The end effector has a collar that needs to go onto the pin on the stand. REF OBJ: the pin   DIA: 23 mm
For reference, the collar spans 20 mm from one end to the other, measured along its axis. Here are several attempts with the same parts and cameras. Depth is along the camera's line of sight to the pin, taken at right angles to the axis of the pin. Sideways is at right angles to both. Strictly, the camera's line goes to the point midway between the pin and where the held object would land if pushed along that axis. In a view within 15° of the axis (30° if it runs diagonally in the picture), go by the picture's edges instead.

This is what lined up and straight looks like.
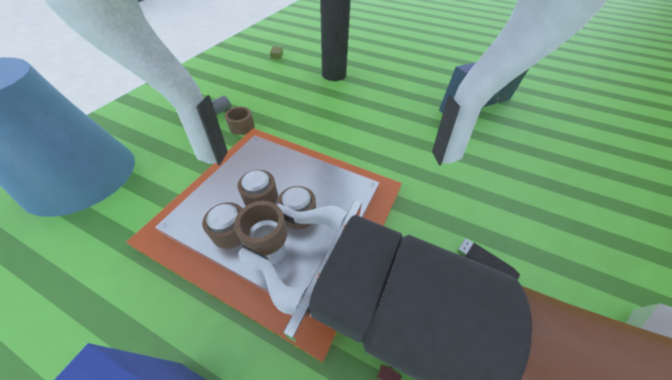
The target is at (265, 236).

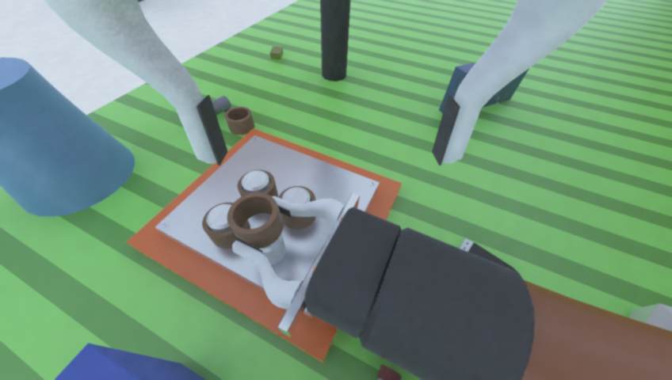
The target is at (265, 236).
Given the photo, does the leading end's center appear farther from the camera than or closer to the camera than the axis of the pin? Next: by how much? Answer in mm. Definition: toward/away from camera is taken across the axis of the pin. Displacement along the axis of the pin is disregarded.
Farther, 2.1 mm
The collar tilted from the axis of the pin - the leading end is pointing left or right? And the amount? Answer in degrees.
Right, 1.7°
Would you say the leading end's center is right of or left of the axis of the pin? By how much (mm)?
Left, 1.1 mm
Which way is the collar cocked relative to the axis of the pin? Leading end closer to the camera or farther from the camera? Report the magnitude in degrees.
Closer, 1.5°
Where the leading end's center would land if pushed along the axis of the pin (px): (263, 235)

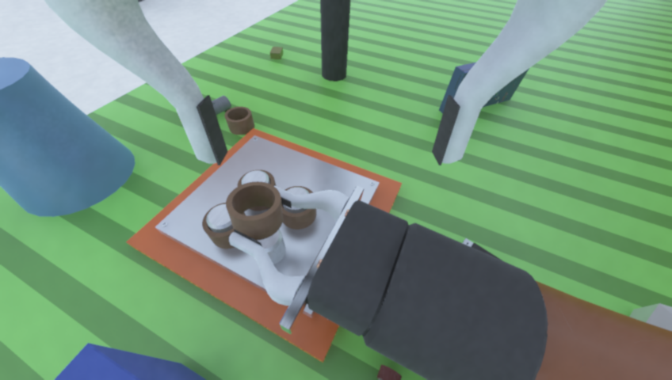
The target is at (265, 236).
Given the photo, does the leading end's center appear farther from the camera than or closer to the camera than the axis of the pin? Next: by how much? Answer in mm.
Farther, 0.6 mm
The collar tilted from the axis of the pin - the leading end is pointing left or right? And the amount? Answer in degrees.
Left, 5.7°
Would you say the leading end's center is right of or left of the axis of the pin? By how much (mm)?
Left, 0.5 mm
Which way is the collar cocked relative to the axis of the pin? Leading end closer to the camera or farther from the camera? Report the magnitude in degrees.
Closer, 4.3°
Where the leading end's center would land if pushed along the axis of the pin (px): (264, 236)

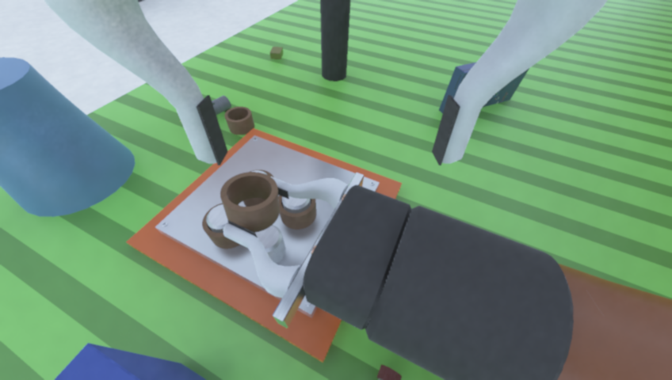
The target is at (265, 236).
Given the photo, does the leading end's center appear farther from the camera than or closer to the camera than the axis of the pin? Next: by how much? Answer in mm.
Farther, 1.9 mm
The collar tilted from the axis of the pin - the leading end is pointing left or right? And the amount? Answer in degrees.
Left, 6.8°
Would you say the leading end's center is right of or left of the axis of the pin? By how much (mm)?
Left, 1.2 mm
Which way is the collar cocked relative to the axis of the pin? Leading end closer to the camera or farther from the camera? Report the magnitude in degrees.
Closer, 3.2°
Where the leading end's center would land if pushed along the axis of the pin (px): (263, 235)

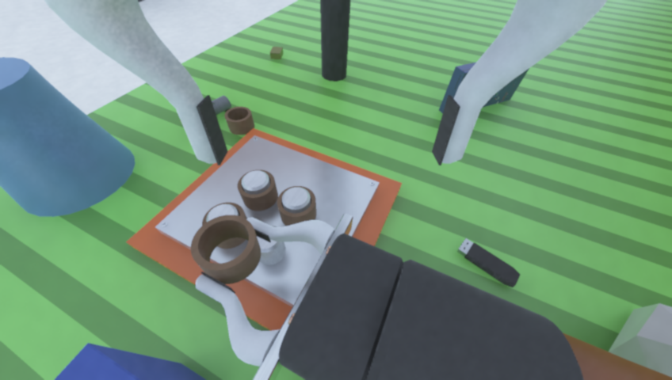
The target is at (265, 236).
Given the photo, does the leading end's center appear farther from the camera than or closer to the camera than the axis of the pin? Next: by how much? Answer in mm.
Closer, 16.8 mm
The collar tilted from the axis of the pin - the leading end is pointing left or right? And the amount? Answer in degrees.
Left, 2.7°
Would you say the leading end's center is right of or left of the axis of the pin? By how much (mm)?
Left, 23.0 mm
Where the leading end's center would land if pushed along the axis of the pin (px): (243, 272)

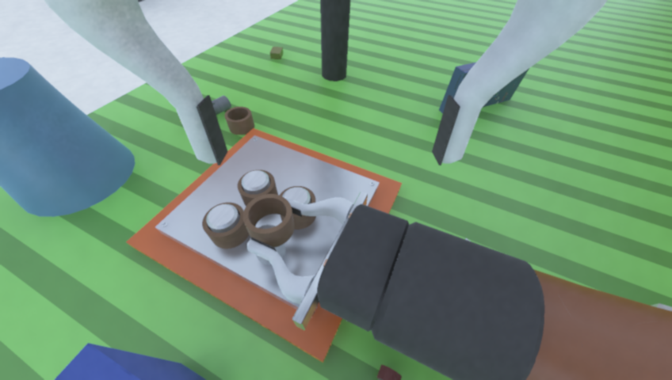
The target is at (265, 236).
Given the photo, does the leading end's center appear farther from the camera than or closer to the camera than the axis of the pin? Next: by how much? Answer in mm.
Farther, 2.7 mm
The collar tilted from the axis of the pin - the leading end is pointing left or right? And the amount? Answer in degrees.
Left, 0.9°
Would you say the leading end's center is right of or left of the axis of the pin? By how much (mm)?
Right, 6.4 mm
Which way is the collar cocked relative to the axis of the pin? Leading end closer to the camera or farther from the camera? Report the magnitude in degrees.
Closer, 0.9°
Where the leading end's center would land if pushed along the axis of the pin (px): (273, 230)

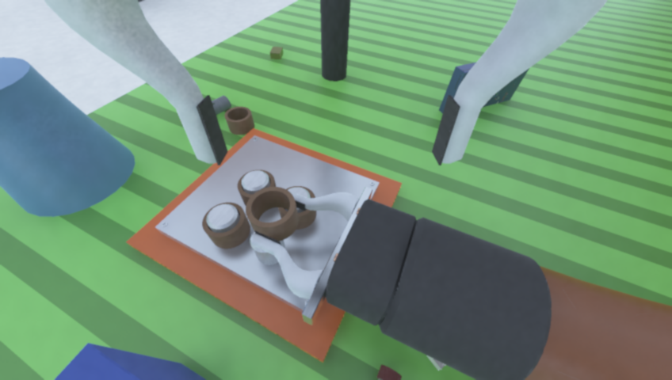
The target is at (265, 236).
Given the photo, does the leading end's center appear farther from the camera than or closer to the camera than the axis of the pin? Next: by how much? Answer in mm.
Farther, 2.6 mm
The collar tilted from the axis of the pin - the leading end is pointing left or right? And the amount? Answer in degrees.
Right, 1.0°
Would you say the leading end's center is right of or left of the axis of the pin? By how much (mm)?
Right, 10.2 mm
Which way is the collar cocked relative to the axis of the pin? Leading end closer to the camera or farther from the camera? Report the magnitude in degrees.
Farther, 0.1°
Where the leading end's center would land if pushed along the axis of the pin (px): (278, 228)

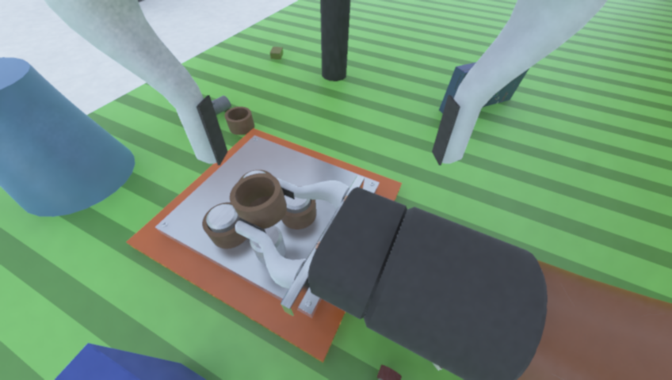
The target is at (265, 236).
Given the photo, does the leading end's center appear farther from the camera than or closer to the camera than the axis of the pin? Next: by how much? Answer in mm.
Farther, 8.4 mm
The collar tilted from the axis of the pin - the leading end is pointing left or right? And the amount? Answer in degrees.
Right, 3.7°
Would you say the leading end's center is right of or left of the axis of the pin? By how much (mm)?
Right, 5.2 mm
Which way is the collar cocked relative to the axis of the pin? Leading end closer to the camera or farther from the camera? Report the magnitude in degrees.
Closer, 4.6°
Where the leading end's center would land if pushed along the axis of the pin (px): (269, 225)
